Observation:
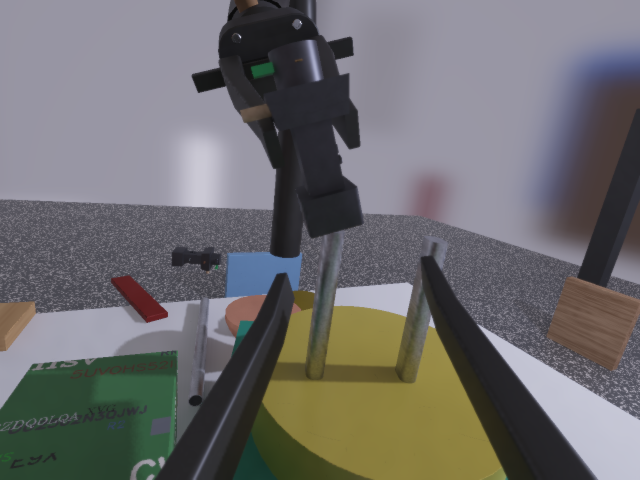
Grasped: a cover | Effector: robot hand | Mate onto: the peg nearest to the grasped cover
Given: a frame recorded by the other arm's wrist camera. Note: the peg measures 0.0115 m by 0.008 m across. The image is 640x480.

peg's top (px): [334, 229]
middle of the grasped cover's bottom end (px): [331, 221]
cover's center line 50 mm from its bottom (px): [298, 75]
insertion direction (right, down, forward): [-0.13, 0.96, 0.25]
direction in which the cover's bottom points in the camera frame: [0.22, 0.89, 0.39]
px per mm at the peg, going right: 2.5
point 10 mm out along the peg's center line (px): [337, 204]
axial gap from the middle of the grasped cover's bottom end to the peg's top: 4.5 mm
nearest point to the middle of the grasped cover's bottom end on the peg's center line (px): [335, 218]
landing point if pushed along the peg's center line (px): [329, 233]
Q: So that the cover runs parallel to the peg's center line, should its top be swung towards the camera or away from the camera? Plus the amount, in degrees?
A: away, 10 degrees
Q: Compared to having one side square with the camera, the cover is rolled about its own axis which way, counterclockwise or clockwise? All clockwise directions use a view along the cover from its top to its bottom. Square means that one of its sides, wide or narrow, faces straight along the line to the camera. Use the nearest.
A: counterclockwise
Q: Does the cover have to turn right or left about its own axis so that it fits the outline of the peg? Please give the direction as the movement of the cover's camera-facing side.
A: left
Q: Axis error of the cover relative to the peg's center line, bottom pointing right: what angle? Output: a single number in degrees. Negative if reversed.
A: 19
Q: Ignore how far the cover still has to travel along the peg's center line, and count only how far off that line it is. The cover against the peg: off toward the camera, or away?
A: toward the camera
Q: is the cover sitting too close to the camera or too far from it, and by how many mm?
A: too close to the camera, 7.1 mm
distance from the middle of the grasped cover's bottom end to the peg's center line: 7.2 mm
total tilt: 22 degrees
